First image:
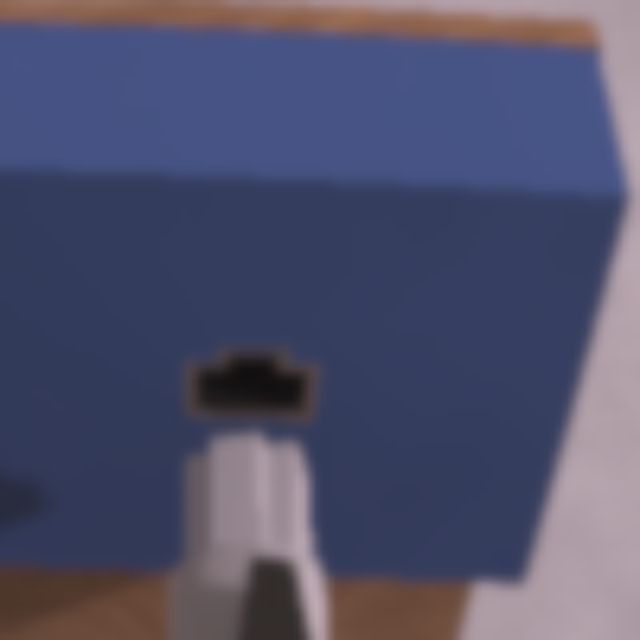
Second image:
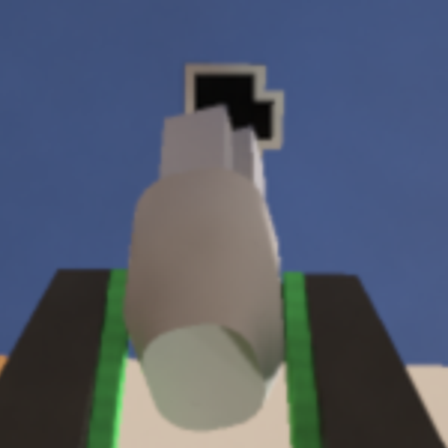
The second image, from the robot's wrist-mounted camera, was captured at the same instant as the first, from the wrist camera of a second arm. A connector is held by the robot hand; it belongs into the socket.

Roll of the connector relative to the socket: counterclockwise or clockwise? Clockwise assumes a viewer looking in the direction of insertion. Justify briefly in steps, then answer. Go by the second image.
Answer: Across its tip, its midline runs from (169, 165) to (247, 147)
Matched to the socket, that would run from (167, 155) to (248, 157)
So it's rolled about 16° counterclockwise
=> Counterclockwise

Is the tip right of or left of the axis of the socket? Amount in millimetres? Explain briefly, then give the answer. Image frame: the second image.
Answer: Tip at (208, 156), socket at (224, 119)
Gap along the axis ≈ 9.2 mm
Pushed straight in, it lands at (208, 116)
Its miss has a component of 15.1 px left
Scale that way ≈ 8.65 px/mm
Offset = 15.1 / 8.65 = 1.7 mm
=> Left, 1.7 mm

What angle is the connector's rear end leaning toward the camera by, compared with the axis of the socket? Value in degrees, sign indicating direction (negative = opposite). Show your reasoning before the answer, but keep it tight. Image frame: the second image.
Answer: Tip at (208, 156)
30 mm back along its center line: (204, 329)
If it were straight, that would be at (204, 329)
The difference has a component of 0.0 px away from the camera
At about 9.18 px/mm, that's 0.0 / 9.18 = 0.0 mm
Its rear end leans asin(0.0 / 30) = 0° that way
=> 0

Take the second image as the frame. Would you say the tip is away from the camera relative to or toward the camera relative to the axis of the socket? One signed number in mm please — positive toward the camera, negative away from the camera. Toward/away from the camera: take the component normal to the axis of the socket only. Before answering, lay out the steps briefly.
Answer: The second image: tip at (208, 156), socket at (224, 119)
The first image: tip at (247, 467), socket at (251, 391)
Let g be the gap along the axis, d the offset away from the second image's camera, and s the offset to the right in the second image
s ≈ -1.8 mm
In the second image it looks 4.0 mm out along the axis: 0.47 g + 0.88 d + 0.01 s = 4.0
In the first image it looks 8.0 mm out along the axis: 0.74 g + 0.04 d - 0.67 s = 8.0
Solving: g = 9.2 mm, d = -0.3 mm
=> 0.3
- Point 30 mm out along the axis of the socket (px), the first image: (252, 618)
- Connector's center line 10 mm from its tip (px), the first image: (247, 542)
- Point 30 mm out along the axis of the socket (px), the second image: (224, 271)
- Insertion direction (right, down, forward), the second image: [0.04, -0.48, 0.88]
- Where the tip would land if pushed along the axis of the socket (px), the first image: (246, 401)

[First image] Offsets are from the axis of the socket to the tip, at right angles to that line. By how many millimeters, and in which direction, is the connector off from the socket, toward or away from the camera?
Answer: 1.7 mm away from the camera
